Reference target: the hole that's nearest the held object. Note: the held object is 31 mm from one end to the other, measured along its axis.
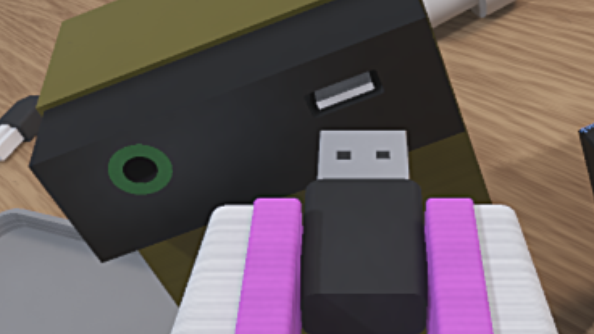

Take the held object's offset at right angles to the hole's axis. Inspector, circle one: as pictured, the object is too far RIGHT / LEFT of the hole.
Right
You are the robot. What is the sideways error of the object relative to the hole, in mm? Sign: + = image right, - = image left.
+1 mm
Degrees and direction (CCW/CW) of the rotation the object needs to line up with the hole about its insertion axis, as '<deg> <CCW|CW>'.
19 CCW
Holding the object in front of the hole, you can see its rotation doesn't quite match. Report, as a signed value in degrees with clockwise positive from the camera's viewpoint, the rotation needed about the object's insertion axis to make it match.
-19 degrees
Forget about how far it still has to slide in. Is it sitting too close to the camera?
Yes
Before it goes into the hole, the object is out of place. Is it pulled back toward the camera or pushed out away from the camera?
Pulled back
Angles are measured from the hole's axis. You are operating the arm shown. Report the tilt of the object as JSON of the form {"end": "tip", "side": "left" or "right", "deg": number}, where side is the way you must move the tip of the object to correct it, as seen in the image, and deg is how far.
{"end": "tip", "side": "left", "deg": 8}
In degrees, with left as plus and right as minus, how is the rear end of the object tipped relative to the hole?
+8°
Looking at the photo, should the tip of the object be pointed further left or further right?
It should be pointed further left.
